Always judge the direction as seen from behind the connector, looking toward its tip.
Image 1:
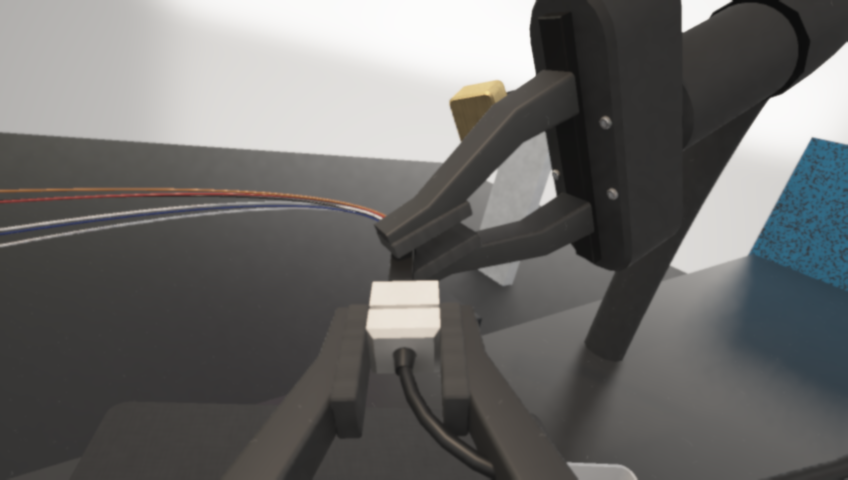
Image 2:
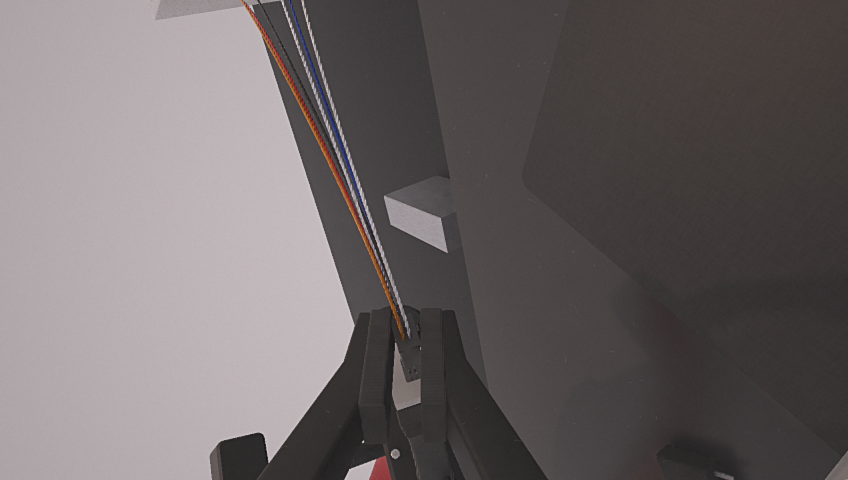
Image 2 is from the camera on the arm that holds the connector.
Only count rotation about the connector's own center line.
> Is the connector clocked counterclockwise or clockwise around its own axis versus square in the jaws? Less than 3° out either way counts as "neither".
counterclockwise

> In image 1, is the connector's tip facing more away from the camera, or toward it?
toward
